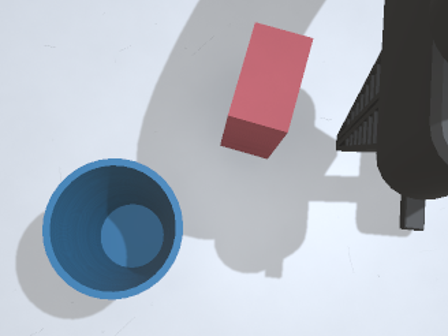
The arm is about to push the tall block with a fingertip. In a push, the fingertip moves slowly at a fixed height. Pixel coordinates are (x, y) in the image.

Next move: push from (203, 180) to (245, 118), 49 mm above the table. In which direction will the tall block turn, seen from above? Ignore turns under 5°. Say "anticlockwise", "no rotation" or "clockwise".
no rotation
